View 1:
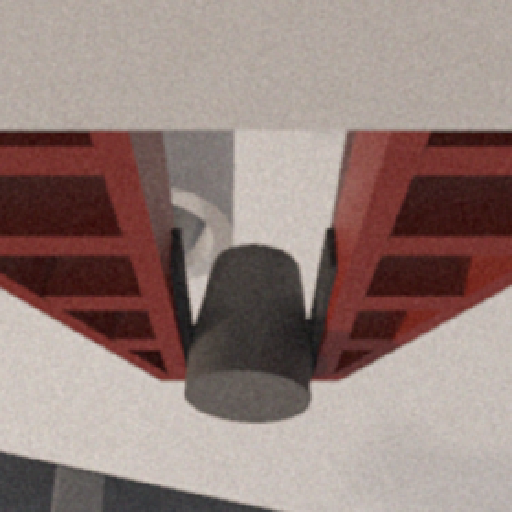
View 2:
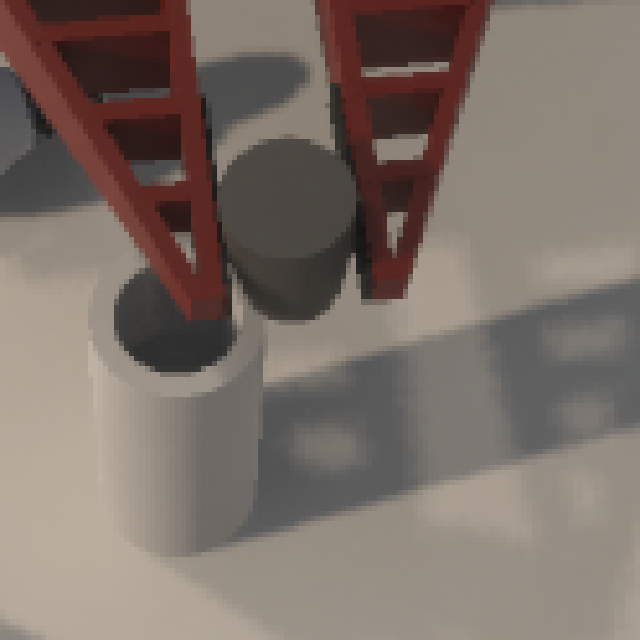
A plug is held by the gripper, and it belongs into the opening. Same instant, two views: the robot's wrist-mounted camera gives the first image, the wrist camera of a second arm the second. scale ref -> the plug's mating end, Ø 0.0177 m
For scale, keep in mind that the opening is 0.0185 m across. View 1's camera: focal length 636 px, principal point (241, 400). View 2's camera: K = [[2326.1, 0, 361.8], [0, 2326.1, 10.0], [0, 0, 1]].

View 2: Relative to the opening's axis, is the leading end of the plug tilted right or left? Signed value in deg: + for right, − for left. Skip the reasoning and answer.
+4
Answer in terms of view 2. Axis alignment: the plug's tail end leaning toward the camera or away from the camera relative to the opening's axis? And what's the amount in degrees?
0 degrees
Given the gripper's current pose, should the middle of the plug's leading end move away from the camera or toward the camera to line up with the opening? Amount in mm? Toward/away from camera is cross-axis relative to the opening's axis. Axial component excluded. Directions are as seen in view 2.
3.1 mm toward
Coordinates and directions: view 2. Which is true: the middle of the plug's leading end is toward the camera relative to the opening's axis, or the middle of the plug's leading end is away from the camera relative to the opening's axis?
away
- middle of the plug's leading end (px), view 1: (256, 271)
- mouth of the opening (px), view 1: (157, 239)
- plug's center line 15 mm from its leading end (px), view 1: (250, 354)
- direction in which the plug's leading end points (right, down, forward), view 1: [0.07, -0.91, 0.40]
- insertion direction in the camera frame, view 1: [0.00, -0.92, 0.39]
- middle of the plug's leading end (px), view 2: (292, 278)
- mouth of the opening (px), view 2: (177, 316)
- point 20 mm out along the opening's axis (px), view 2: (177, 246)
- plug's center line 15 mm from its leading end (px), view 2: (288, 225)
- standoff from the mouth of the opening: 6.7 mm
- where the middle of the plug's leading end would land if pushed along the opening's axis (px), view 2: (290, 300)
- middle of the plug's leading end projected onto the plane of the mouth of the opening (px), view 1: (255, 237)
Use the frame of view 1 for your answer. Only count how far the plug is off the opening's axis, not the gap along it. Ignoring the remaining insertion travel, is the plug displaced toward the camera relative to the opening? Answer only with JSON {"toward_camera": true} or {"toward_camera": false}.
{"toward_camera": true}
